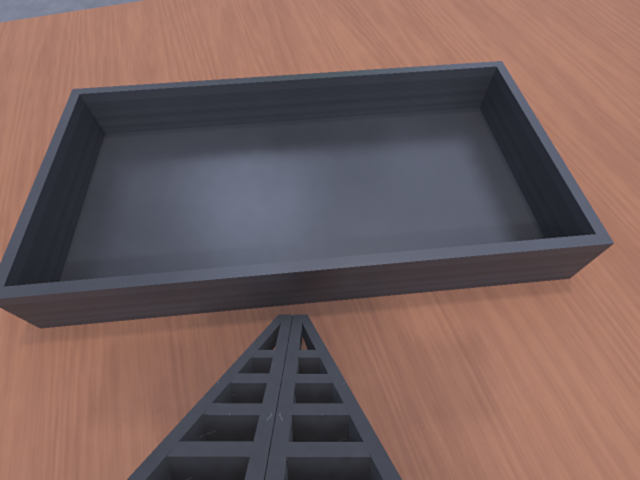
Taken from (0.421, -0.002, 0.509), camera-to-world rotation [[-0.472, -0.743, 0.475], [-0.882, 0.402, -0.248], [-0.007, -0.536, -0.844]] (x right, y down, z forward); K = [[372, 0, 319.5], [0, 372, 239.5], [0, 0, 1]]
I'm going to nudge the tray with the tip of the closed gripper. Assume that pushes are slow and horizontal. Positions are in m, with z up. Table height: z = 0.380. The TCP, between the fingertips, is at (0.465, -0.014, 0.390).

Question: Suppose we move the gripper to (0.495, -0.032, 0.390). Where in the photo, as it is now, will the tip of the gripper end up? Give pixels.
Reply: (301, 233)

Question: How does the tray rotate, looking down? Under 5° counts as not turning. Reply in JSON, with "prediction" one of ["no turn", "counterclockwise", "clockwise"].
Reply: {"prediction": "no turn"}

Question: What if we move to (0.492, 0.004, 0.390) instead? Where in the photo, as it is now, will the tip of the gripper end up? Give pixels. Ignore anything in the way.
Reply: (213, 278)
